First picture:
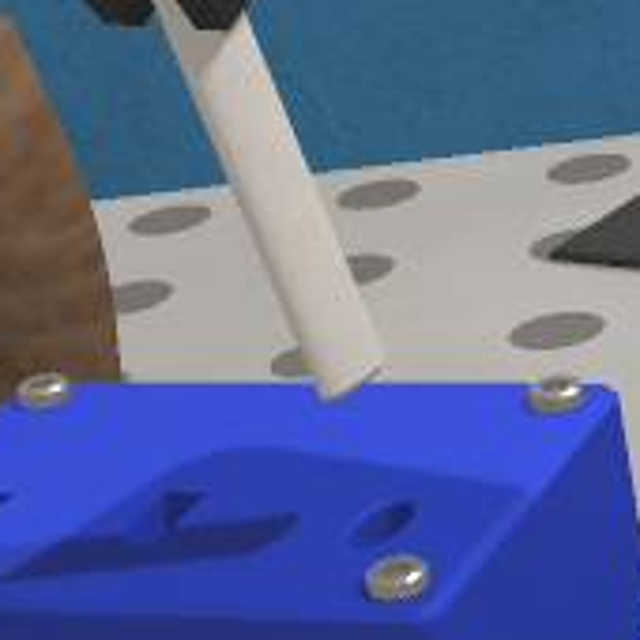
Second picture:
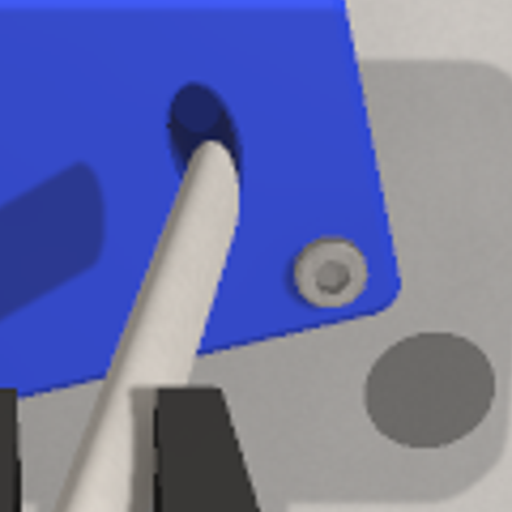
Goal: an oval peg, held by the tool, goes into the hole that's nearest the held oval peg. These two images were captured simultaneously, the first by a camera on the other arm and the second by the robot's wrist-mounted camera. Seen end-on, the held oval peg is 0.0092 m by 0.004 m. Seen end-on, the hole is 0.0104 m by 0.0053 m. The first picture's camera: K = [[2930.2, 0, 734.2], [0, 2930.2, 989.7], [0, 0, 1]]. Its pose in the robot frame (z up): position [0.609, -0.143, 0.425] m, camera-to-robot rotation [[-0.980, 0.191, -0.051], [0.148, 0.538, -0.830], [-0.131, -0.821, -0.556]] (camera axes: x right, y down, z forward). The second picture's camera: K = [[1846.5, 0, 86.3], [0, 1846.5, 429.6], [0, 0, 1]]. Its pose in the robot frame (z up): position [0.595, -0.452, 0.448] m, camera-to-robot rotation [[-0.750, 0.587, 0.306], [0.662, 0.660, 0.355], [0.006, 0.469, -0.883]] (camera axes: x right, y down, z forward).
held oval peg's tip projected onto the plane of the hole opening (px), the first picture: (384, 517)
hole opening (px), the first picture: (379, 522)
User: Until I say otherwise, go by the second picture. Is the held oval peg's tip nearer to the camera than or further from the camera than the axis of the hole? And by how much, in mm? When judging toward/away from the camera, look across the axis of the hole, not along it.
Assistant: 1.2 mm nearer
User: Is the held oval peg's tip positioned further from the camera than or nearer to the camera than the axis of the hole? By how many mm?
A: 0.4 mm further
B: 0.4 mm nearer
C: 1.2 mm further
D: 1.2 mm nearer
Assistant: D
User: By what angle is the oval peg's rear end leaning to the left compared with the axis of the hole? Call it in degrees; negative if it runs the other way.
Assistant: 11.9
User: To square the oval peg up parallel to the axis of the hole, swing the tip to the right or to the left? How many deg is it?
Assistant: 11.9° left
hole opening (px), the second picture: (203, 148)
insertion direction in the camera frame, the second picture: [-0.01, -0.47, 0.88]
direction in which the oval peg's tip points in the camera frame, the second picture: [0.19, -0.50, 0.84]
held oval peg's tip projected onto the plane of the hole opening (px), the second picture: (200, 134)
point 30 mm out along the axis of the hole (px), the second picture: (232, 303)
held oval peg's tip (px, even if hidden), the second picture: (212, 197)
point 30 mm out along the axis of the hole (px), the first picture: (314, 224)
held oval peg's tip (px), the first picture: (355, 383)
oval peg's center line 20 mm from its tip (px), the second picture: (168, 322)
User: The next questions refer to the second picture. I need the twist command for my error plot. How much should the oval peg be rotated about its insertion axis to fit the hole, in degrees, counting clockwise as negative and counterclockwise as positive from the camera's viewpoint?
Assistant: 14.1°
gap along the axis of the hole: 13.9 mm
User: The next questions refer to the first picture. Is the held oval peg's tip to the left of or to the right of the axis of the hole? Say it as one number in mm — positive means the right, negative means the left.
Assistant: 0.6
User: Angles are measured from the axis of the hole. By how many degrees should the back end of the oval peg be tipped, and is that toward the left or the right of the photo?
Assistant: 10.2°, toward the right.
